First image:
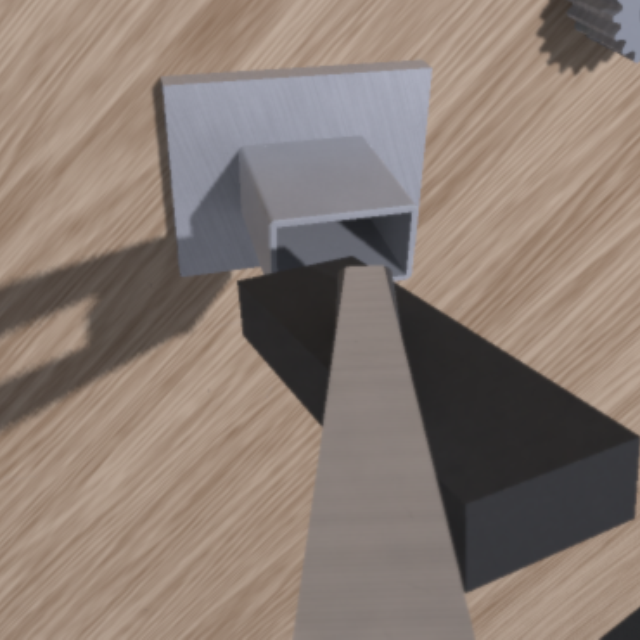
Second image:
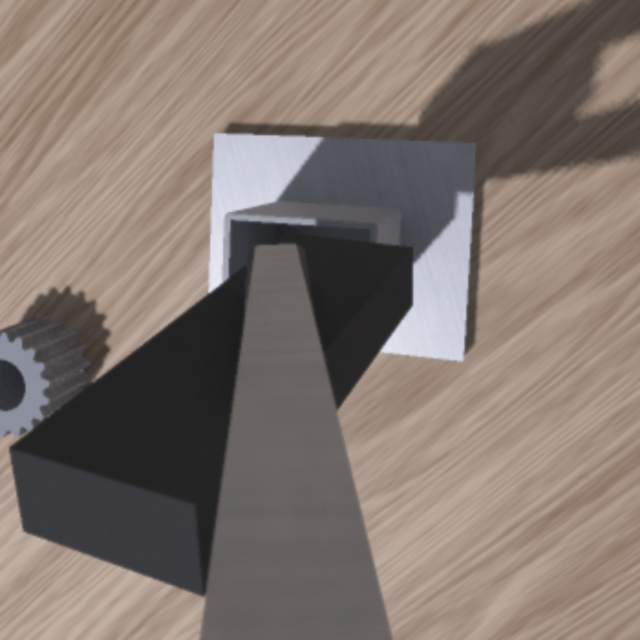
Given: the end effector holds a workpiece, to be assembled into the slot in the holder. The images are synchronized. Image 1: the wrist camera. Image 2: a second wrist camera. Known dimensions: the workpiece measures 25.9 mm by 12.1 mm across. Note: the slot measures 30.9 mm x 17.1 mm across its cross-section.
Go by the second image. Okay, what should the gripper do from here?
Swing the workpiece's rear end 10° right and 13° up in the image, pivoting on its tip. Move the workpiece 0.0133 m left. Then slide it straight in.
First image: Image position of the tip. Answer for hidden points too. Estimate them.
(298, 294)
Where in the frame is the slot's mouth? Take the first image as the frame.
(344, 252)
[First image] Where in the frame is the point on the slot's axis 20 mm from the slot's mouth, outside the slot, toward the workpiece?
(372, 304)
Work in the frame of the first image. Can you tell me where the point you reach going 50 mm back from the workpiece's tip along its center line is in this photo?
(424, 400)
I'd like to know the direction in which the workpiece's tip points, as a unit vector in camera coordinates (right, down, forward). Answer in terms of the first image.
[-0.43, -0.25, 0.87]
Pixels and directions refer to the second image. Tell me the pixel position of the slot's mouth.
(296, 263)
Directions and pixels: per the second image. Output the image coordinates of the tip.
(348, 268)
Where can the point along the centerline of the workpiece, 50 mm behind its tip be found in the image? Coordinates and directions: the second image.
(226, 392)
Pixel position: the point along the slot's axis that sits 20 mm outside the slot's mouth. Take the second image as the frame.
(271, 278)
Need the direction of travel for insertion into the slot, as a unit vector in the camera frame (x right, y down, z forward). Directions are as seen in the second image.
[0.30, -0.07, 0.95]
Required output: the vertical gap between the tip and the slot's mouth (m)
0.0109 m
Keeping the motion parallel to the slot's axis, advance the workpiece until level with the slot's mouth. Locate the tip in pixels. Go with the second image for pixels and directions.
(358, 260)
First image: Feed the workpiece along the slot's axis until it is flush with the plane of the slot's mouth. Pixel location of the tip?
(287, 266)
